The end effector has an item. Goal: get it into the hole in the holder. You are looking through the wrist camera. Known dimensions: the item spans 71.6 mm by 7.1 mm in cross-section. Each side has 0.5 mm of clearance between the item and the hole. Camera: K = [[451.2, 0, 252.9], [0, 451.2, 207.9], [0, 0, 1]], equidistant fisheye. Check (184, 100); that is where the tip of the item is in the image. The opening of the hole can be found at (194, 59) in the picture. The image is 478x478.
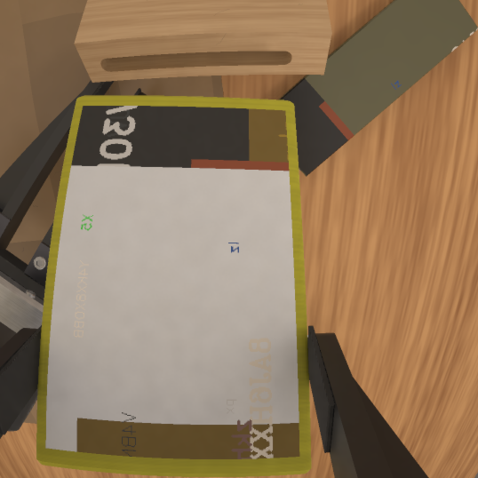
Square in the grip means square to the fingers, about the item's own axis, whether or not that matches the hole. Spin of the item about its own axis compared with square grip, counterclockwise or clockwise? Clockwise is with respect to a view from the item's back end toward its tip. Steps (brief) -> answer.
Across its tip, its midline runs from (82, 99) to (288, 104)
Square in the fingers, that would run from (85, 105) to (289, 98)
So it's rolled about 6° clockwise
Final answer: Clockwise
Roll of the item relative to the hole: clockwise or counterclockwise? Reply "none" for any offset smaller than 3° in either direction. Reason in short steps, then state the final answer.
Across its tip, its midline runs from (82, 99) to (288, 104)
Matched to the hole, that would run from (85, 105) to (289, 98)
So it's rolled about 6° clockwise
Final answer: Clockwise
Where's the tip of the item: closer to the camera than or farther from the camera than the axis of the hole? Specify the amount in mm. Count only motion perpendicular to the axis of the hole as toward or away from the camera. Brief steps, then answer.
Tip at (184, 100), hole at (194, 59)
Gap along the axis ≈ 25.9 mm
Pushed straight in, it lands at (189, 42)
Its miss has a component of 16.8 px closer to the camera
Scale that way ≈ 1.82 px/mm
Offset = 16.8 / 1.82 = 9.2 mm
Final answer: Closer, 9.2 mm
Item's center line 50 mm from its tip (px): (174, 249)
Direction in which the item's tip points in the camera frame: [-0.01, -0.92, 0.38]
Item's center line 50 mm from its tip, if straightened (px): (174, 249)
